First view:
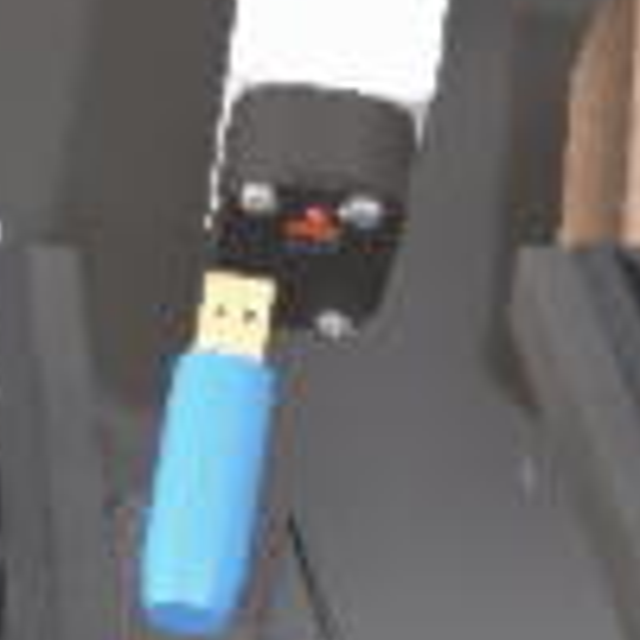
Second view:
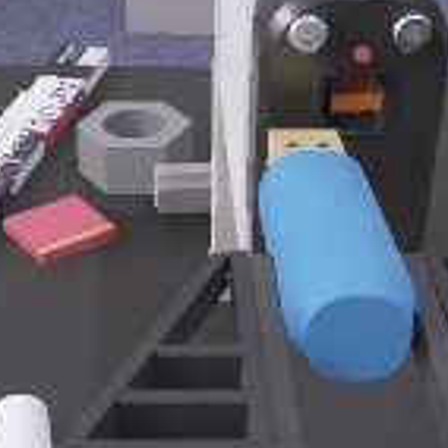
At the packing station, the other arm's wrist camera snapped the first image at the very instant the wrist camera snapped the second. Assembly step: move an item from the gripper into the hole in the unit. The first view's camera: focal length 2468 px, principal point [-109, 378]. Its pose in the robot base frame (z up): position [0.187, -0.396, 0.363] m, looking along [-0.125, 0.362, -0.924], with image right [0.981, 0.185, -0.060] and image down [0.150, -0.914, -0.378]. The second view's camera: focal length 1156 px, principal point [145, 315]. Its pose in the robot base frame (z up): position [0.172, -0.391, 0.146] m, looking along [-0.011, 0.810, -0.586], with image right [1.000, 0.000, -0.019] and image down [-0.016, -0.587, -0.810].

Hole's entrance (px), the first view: [309, 237]
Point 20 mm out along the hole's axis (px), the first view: [289, 382]
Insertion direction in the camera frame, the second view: [0.00, -0.59, 0.81]
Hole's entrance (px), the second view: [357, 105]
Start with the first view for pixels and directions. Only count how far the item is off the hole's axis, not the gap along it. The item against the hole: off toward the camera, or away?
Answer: away
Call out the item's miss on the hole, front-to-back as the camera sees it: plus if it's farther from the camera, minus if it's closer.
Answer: +3.2 mm
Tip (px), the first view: [237, 292]
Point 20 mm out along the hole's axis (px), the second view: [384, 184]
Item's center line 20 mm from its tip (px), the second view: [320, 221]
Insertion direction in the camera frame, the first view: [0.19, -0.91, 0.36]
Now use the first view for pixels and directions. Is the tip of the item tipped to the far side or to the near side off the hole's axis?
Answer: Far side
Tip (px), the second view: [300, 157]
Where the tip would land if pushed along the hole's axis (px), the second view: [293, 130]
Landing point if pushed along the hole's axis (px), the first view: [245, 240]
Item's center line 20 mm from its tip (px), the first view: [216, 427]
